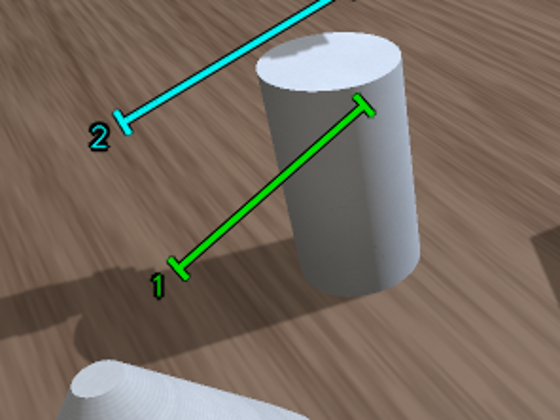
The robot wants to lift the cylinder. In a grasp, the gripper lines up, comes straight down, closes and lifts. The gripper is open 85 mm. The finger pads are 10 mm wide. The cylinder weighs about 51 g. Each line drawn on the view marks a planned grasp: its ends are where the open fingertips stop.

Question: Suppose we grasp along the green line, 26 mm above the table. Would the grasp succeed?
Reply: No.
